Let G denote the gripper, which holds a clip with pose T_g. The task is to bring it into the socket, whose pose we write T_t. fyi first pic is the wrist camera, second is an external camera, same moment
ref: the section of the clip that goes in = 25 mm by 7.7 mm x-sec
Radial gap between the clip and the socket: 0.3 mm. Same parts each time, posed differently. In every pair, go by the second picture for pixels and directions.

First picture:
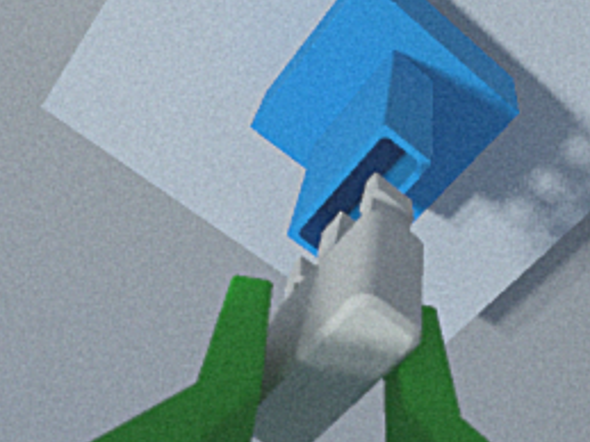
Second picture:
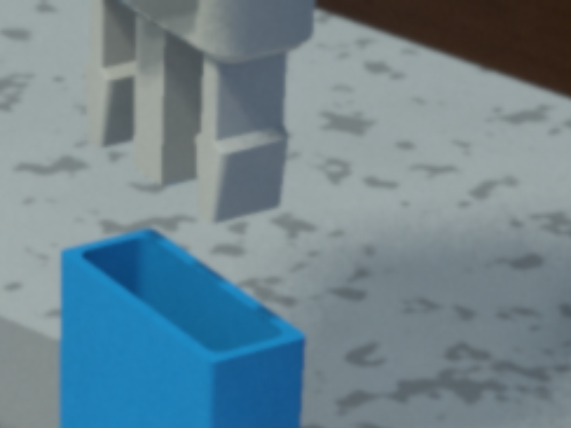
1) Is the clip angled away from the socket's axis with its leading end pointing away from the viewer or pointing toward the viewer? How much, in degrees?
0°

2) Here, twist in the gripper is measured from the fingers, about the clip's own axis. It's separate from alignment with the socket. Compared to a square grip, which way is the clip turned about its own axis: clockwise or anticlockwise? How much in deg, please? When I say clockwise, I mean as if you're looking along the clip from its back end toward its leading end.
27° clockwise

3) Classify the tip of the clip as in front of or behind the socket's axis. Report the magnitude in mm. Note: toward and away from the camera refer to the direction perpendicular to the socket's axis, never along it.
0 mm

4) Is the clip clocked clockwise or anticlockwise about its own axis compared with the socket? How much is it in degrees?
0°

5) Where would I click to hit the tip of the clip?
(181, 172)

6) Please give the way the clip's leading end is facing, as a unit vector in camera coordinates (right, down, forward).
[0.02, 0.83, 0.56]

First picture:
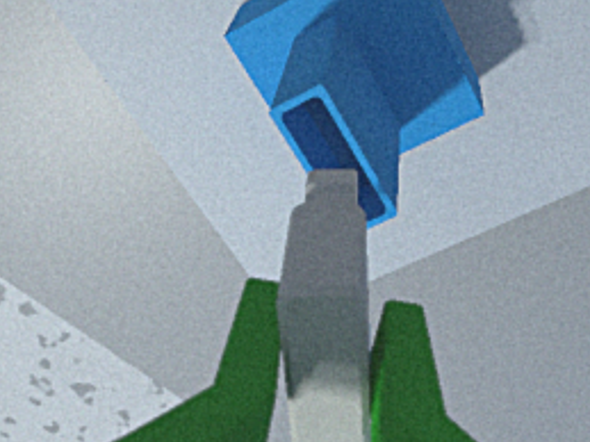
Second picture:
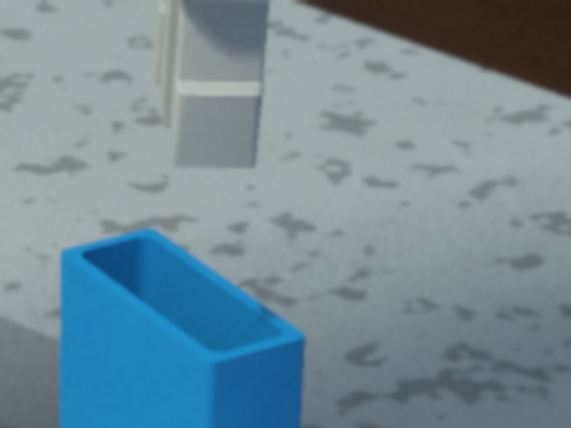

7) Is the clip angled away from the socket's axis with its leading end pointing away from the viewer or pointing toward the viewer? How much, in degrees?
1° toward

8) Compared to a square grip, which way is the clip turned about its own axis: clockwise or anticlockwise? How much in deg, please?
13° anticlockwise

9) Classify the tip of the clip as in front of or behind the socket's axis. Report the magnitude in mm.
3 mm in front

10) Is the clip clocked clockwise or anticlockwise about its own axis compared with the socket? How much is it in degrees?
27° clockwise

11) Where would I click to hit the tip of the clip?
(201, 119)

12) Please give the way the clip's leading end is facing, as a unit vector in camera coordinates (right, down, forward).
[-0.02, 0.84, 0.54]

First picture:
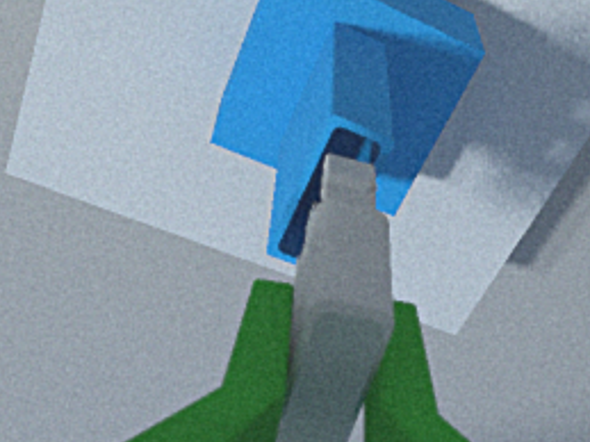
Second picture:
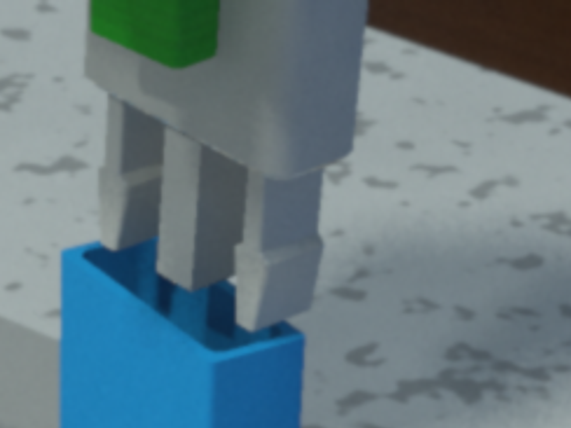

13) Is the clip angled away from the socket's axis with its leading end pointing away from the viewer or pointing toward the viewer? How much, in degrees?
2° away

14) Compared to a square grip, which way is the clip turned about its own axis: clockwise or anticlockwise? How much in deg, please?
4° clockwise

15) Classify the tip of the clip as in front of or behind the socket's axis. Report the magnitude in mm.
0 mm

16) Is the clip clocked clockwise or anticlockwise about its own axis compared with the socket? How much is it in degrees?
9° anticlockwise

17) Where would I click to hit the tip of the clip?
(203, 274)

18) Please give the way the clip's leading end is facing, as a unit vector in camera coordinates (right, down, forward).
[-0.01, 0.81, 0.59]

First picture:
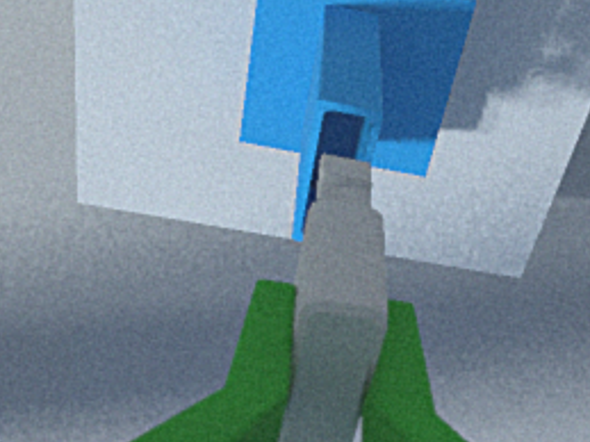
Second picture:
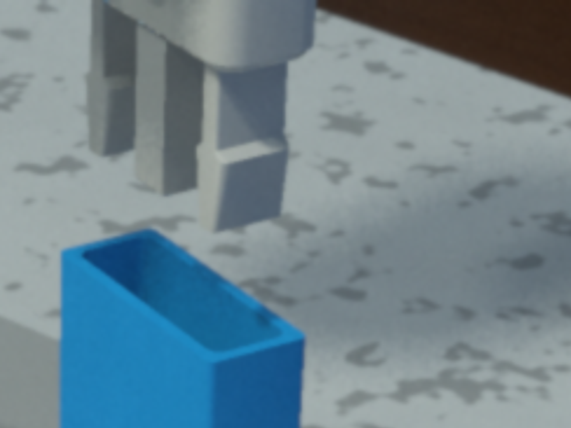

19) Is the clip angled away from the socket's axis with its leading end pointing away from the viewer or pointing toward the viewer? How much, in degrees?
0°

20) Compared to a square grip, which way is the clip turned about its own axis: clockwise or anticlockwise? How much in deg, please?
0°

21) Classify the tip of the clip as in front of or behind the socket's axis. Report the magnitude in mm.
0 mm

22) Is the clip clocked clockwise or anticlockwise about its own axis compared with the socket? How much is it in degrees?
0°

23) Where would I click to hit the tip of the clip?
(182, 181)

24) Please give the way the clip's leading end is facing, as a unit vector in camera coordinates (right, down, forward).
[0.02, 0.83, 0.55]

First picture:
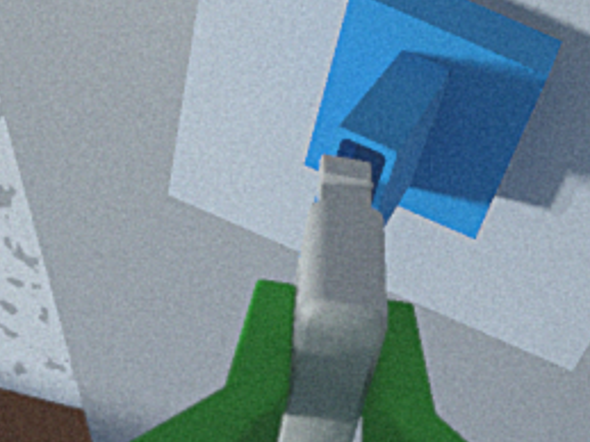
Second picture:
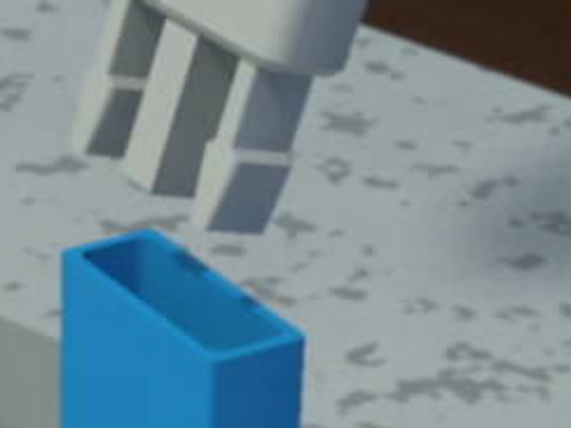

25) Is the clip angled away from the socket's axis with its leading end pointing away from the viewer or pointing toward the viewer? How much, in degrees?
10° toward

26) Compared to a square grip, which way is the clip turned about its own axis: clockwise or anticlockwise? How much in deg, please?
0°

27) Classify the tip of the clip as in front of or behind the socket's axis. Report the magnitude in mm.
3 mm behind

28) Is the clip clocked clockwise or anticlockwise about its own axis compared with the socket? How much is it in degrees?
4° anticlockwise

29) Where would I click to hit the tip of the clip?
(164, 189)

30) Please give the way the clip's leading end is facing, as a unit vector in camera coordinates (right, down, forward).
[-0.26, 0.88, 0.41]
